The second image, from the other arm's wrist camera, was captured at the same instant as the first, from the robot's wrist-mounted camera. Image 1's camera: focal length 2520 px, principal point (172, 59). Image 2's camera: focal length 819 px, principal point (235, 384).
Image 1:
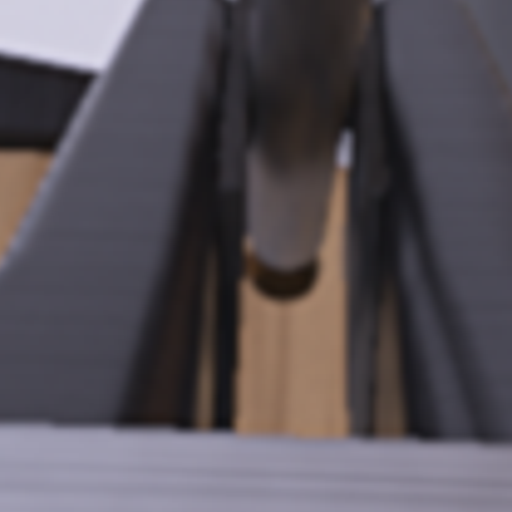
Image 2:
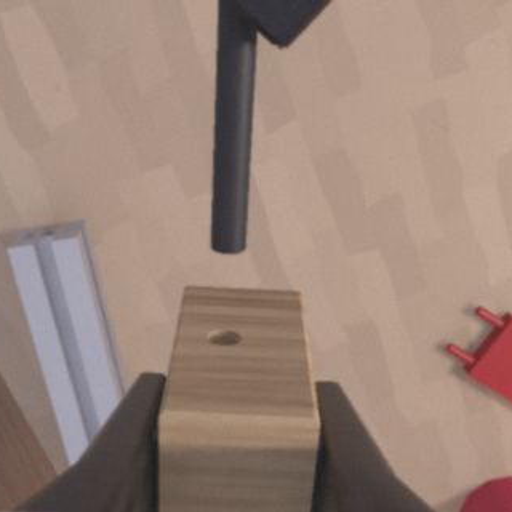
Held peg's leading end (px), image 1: (286, 229)
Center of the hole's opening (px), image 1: (283, 266)
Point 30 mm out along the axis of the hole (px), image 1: (292, 158)
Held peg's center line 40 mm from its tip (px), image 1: (306, 41)
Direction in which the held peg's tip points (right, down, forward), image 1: [0.02, 0.25, 0.97]
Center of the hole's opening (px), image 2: (224, 337)
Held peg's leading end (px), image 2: (228, 249)
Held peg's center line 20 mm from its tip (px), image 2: (235, 72)
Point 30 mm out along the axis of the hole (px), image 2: (234, 90)
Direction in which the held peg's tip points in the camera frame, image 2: [-0.05, 0.87, 0.48]
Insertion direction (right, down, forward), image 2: [-0.04, 0.87, 0.49]
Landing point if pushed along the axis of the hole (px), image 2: (224, 337)
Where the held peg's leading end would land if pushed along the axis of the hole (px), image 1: (283, 266)

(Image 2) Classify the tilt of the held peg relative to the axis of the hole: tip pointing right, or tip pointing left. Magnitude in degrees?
0.0°

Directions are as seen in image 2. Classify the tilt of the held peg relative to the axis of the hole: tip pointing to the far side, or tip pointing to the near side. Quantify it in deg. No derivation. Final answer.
Near side, 0.3°

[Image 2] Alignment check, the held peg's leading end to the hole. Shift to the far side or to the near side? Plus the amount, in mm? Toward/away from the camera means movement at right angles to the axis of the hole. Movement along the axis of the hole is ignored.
0.0 mm

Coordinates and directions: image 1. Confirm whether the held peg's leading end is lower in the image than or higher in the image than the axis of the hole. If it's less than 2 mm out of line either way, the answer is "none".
none
